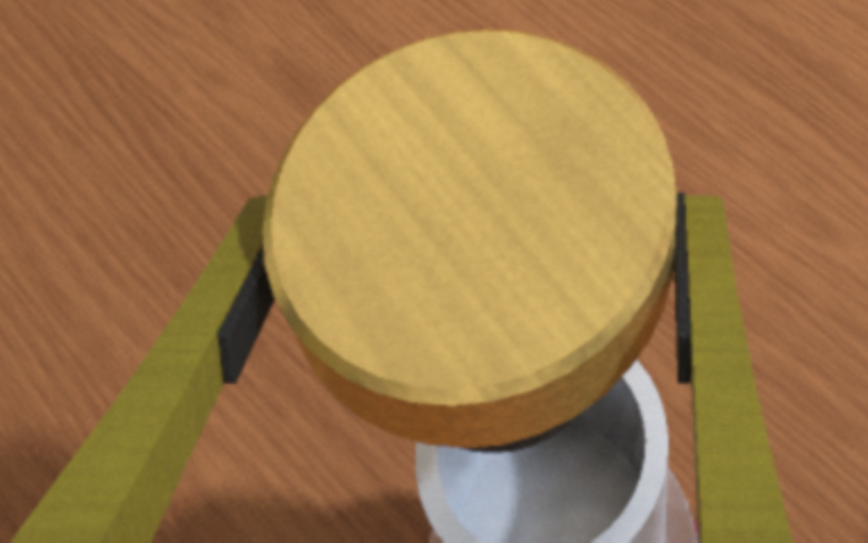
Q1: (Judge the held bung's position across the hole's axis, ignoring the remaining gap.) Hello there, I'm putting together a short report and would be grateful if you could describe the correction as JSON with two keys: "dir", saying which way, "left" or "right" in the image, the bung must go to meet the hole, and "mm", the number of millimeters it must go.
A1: {"dir": "right", "mm": 2.3}

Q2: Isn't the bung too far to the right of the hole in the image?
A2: No
